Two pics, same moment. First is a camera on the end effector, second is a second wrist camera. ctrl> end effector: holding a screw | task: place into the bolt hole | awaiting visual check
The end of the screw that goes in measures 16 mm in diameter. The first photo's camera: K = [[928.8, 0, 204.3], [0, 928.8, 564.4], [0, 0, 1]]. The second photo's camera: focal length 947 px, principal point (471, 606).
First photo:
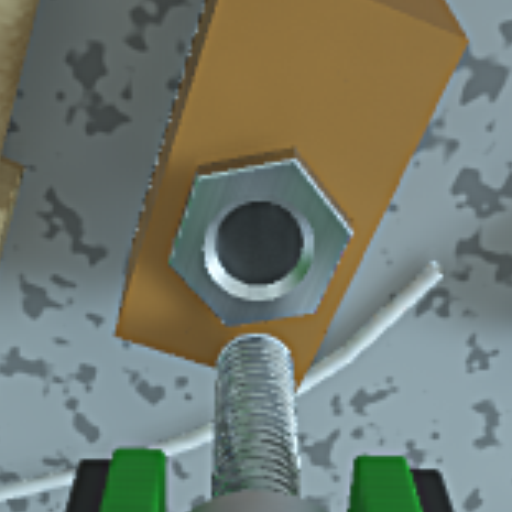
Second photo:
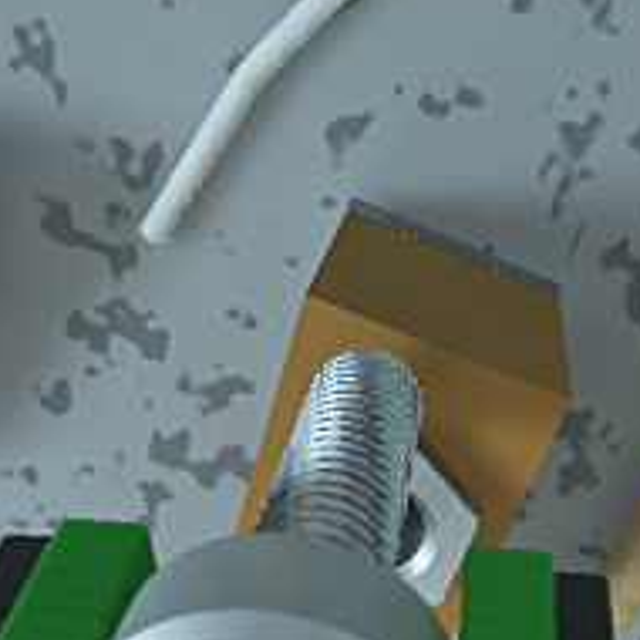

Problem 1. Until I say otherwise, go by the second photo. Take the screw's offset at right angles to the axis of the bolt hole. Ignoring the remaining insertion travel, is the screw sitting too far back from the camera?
No.

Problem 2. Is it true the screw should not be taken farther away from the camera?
No

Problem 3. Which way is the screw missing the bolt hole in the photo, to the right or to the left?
It's missing it to the left.

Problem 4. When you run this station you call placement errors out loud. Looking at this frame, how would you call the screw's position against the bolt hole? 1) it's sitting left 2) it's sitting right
1

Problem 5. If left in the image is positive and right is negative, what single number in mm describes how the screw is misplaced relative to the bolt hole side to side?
+5.3 mm
